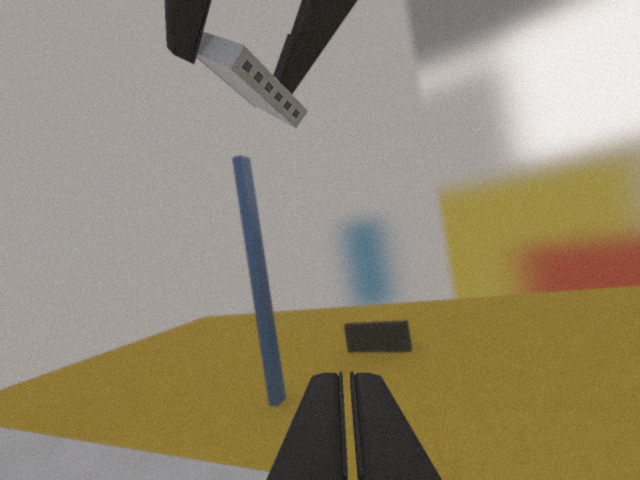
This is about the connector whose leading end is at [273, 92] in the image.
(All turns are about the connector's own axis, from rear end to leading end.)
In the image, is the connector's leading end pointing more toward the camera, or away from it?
toward
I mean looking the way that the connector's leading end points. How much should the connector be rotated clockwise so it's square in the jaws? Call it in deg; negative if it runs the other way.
+16
